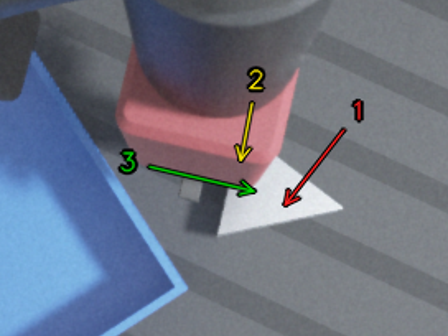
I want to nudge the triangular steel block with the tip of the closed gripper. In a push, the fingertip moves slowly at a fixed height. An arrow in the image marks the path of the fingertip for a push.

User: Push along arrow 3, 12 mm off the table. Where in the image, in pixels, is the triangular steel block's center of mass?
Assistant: (265, 193)

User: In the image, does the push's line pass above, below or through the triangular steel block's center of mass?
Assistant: Through it

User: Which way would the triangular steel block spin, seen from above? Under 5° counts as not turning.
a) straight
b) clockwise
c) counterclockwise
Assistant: a
